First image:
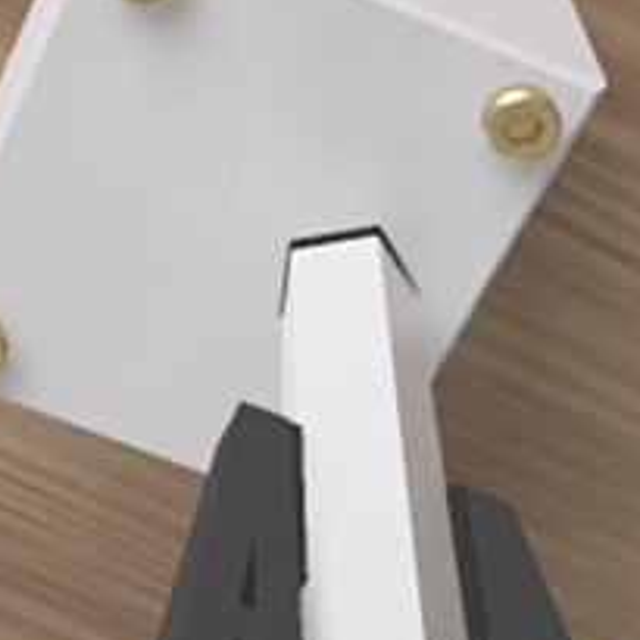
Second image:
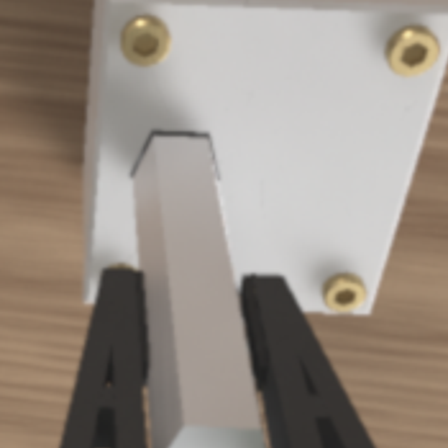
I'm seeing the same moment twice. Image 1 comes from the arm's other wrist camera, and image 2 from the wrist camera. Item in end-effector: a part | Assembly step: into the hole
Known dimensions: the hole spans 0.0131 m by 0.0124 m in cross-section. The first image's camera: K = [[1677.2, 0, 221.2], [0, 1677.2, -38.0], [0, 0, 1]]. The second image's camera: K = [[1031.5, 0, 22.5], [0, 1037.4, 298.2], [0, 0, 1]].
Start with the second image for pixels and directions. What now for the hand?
It's lined up and straight, so push it straight in.
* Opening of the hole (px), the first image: (345, 285)
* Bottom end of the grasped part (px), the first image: (345, 293)
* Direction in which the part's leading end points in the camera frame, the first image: [0.03, -0.38, 0.93]
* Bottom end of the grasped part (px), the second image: (176, 168)
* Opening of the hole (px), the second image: (176, 165)
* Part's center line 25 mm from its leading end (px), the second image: (191, 280)
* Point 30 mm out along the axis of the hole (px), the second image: (193, 302)
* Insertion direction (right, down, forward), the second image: [0.04, -0.64, 0.77]
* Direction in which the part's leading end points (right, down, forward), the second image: [0.04, -0.64, 0.77]
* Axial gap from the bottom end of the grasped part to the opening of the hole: 1 mm
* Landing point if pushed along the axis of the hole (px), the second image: (176, 164)
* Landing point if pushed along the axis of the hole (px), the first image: (345, 286)
